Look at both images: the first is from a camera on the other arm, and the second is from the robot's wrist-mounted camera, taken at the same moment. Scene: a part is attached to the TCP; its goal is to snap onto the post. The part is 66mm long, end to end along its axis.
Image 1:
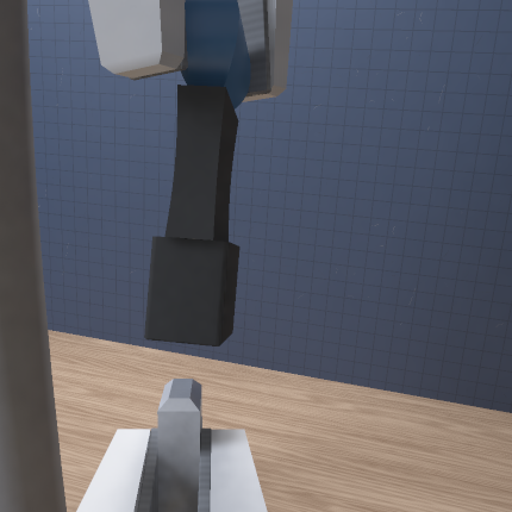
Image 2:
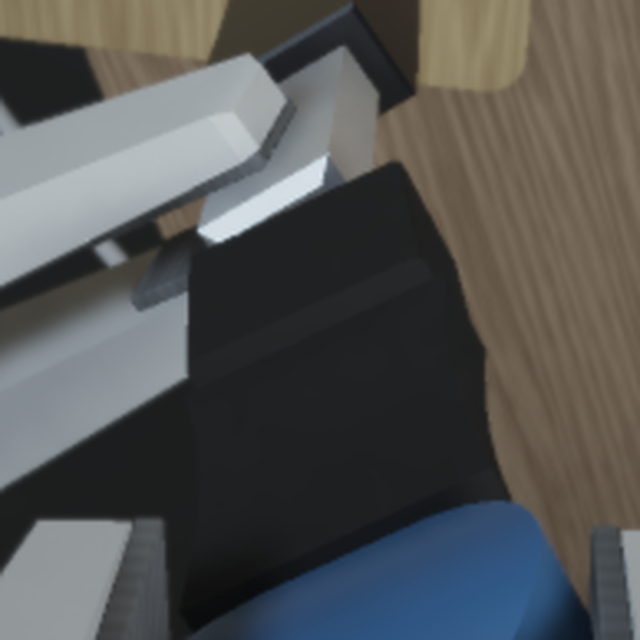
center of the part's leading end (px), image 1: (191, 336)
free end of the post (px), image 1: (181, 387)
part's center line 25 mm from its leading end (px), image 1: (202, 208)
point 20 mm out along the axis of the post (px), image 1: (180, 282)
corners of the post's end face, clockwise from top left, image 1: (173, 378), (192, 378), (189, 398), (168, 398)
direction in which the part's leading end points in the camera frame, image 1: [-0.08, 1.00, -0.01]
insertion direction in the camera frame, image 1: [0.00, 1.00, 0.09]
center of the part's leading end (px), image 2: (324, 263)
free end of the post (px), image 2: (280, 229)
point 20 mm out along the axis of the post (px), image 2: (260, 333)
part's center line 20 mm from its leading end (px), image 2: (337, 380)
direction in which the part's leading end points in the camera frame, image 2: [-0.13, -0.39, 0.91]
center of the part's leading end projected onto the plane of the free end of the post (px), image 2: (330, 220)
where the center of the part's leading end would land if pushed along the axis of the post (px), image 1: (192, 380)
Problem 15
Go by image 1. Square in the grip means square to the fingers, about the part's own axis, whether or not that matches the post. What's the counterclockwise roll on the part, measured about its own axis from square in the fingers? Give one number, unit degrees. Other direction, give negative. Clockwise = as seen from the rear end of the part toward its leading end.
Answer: 25
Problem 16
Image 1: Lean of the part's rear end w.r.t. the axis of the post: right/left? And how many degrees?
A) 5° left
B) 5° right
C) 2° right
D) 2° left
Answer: B
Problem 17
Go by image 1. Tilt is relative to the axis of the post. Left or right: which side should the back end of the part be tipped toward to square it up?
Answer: Left
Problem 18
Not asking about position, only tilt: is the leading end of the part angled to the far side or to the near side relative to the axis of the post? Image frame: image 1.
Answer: near side
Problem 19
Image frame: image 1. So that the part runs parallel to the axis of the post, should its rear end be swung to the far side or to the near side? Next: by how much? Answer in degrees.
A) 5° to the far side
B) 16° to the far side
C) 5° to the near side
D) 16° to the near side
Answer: C
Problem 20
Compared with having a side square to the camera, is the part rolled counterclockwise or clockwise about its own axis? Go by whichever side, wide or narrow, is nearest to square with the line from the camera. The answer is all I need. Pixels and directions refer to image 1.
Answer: clockwise
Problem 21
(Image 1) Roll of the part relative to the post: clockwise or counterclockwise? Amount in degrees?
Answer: 7° clockwise
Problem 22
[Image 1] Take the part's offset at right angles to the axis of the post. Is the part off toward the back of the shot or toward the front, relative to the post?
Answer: Toward the back
